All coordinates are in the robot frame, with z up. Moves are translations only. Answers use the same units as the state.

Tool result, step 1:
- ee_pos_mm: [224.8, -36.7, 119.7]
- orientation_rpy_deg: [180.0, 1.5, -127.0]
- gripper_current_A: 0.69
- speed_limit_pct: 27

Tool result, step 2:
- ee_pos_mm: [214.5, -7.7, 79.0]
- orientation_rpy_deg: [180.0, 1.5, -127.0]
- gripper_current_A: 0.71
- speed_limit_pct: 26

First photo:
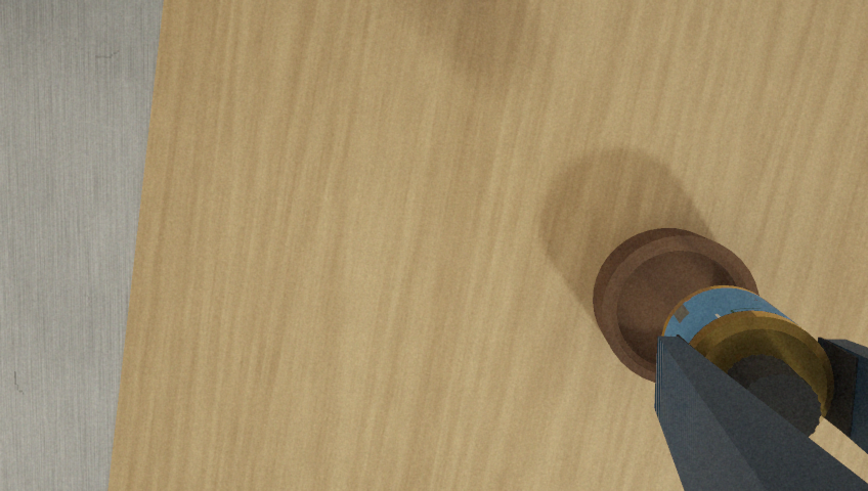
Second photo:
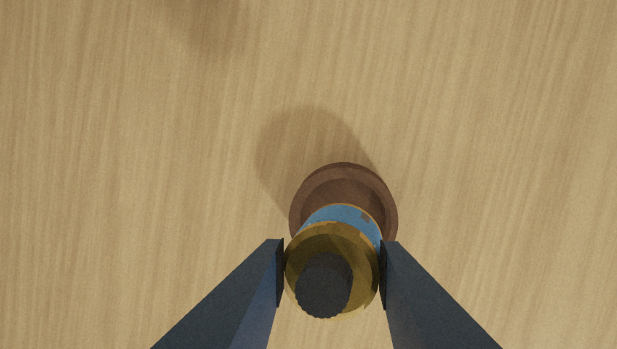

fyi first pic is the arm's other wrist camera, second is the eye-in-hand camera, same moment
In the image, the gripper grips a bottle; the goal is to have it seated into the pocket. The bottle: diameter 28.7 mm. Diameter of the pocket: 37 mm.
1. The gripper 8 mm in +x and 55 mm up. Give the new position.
[222.5, -7.7, 134.0]
